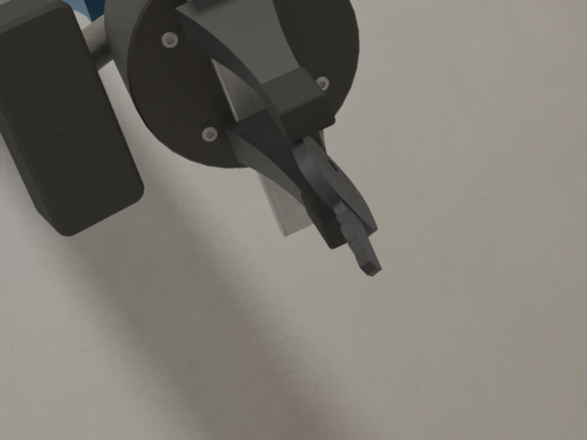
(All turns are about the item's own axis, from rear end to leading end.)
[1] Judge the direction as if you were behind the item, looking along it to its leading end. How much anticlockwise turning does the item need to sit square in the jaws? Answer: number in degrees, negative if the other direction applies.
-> 20
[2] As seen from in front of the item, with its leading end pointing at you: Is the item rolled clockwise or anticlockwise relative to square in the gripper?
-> Anticlockwise
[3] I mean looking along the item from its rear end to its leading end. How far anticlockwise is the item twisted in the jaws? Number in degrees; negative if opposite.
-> -20
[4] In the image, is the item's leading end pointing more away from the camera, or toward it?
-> Toward
